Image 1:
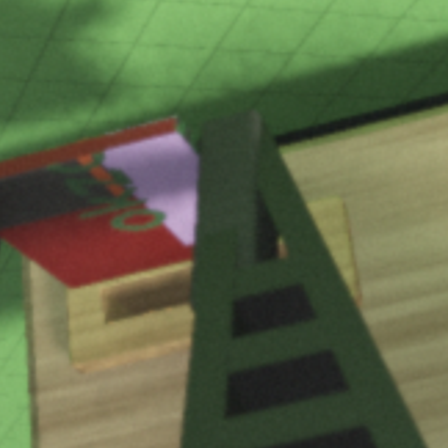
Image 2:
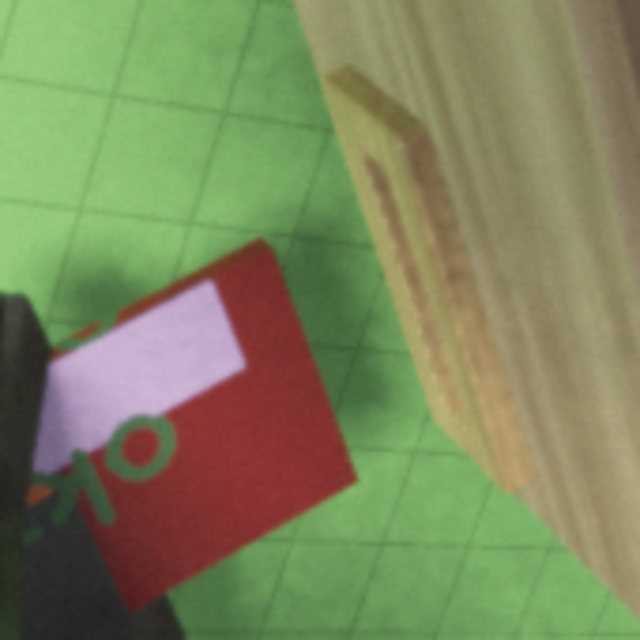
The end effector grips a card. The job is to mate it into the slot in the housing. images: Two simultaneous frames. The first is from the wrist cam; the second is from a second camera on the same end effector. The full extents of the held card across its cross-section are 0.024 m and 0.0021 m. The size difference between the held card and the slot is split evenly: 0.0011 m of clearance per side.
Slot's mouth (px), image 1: x=205, y=280
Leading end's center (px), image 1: x=170, y=257
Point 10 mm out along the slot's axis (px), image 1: x=178, y=254
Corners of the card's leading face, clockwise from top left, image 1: x=70, y=273, x=269, y=224, x=272, y=241, x=71, y=290
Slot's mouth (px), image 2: x=416, y=294
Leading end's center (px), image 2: x=313, y=362
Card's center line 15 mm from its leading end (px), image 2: x=140, y=457
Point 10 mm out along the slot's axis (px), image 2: x=305, y=354
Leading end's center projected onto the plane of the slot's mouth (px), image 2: x=419, y=304
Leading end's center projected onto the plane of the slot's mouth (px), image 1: x=197, y=282
